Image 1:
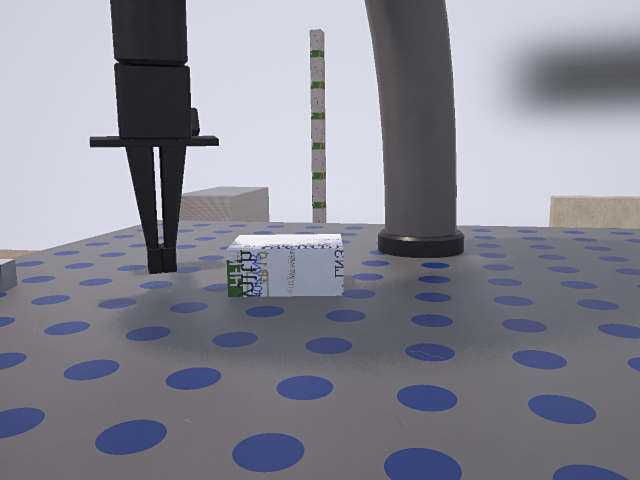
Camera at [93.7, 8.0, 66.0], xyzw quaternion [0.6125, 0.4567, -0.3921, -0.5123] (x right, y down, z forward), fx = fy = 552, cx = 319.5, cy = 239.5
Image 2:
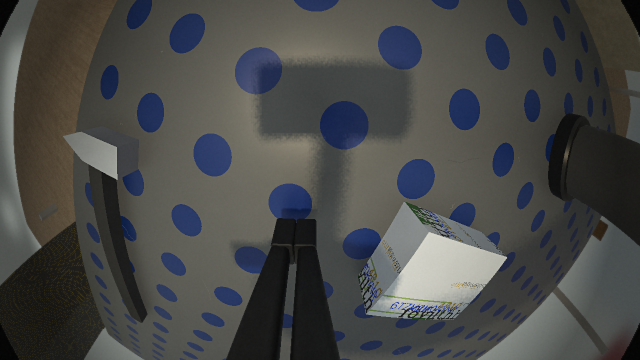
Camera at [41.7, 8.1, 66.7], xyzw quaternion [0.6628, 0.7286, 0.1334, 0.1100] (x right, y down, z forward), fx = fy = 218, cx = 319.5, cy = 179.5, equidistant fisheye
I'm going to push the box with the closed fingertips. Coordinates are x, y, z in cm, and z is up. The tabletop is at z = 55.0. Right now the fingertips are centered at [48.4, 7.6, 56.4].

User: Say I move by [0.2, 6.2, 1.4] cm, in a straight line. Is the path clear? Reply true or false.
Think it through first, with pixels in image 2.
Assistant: Path of the gripper's tip: [296, 228] to [407, 250]
Height above the table: 1.4 cm to 2.8 cm
After 4.9 cm, a finger hits the box at [403, 269].
Answer: false

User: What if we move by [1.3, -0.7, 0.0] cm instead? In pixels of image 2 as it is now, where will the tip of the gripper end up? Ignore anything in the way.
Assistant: [283, 245]
